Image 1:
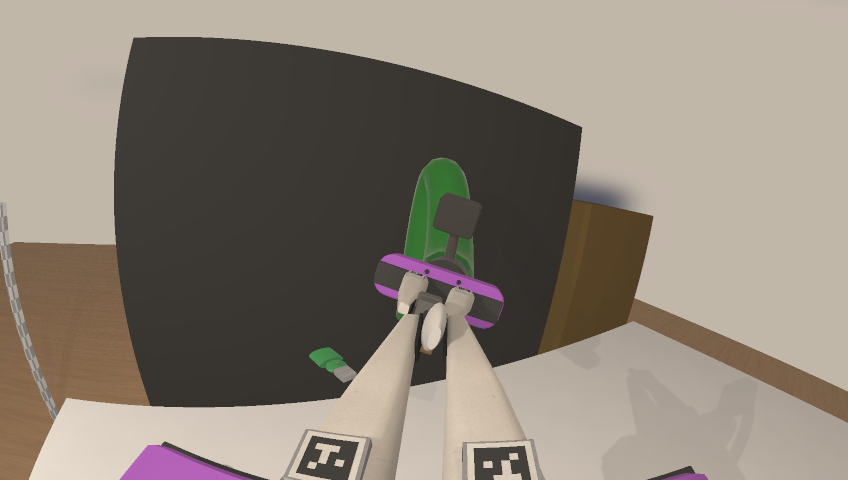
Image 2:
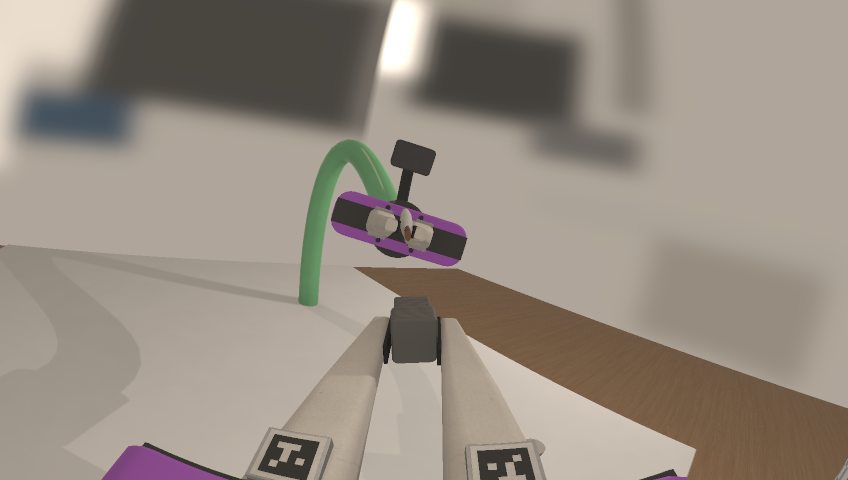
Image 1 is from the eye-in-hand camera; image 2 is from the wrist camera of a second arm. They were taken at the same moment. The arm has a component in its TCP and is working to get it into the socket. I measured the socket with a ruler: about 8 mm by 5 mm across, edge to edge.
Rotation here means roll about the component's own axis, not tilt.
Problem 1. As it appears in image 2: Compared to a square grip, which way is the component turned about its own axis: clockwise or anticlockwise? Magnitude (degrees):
Anticlockwise, 20°
